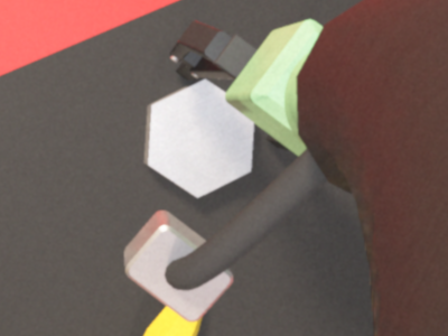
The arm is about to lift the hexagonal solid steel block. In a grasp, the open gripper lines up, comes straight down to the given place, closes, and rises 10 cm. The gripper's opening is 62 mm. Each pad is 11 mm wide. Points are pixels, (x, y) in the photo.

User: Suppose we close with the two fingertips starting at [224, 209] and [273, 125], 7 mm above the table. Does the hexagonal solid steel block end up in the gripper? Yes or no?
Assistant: No
